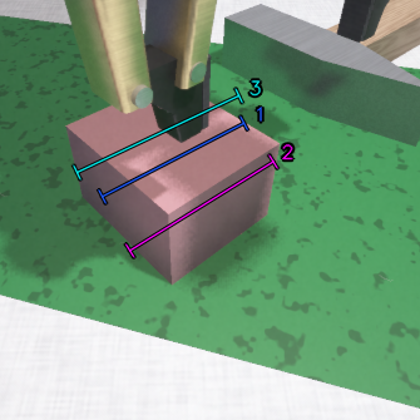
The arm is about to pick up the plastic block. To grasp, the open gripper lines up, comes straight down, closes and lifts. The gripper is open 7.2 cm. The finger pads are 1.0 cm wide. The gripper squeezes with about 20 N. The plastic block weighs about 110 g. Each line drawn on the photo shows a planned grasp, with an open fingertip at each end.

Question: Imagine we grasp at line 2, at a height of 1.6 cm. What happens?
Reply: It's held firmly, and lifts cleanly.
